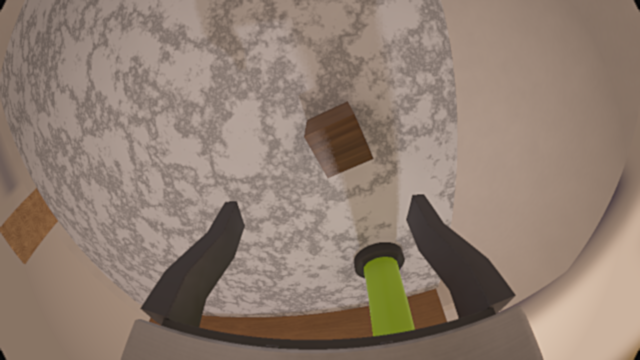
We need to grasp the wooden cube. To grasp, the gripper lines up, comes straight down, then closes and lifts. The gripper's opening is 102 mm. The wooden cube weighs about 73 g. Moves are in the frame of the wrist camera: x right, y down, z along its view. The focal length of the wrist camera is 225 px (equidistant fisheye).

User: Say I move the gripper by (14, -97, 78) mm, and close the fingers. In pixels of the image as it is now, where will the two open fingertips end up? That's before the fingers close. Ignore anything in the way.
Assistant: (285, 102) and (388, 99)

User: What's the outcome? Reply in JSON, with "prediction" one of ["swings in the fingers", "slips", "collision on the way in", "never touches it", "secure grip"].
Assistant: {"prediction": "slips"}

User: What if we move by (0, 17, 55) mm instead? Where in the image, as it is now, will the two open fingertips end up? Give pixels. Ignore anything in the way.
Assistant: (263, 224) and (383, 220)

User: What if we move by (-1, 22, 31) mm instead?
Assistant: (255, 236) and (390, 231)
